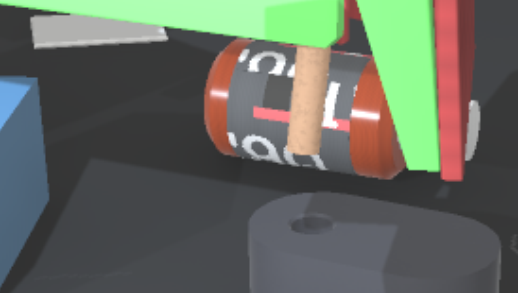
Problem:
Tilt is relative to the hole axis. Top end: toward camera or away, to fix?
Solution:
toward
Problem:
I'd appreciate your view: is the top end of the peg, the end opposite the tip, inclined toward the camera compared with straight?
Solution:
No
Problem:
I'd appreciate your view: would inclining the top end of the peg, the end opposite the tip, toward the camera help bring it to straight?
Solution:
Yes
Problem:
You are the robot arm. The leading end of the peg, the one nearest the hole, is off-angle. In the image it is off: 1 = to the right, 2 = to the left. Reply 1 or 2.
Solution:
2
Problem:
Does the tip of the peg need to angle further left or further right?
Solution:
Further right
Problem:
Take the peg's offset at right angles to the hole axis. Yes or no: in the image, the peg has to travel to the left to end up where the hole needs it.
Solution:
No
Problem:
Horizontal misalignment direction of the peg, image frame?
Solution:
left
